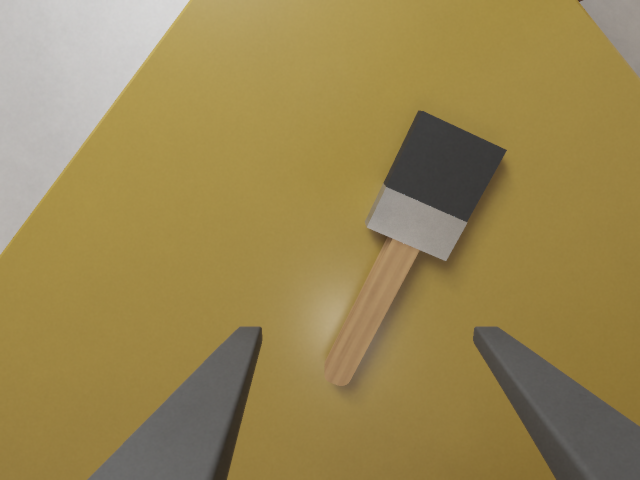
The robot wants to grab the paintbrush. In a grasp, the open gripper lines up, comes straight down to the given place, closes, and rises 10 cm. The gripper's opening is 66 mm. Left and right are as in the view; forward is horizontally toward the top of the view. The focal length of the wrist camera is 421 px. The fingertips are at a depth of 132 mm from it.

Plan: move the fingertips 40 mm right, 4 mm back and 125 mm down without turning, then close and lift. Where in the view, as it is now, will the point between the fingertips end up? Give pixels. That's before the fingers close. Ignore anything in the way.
(414, 233)

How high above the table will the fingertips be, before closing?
8 mm

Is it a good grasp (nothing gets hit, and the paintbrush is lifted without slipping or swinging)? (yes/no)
yes
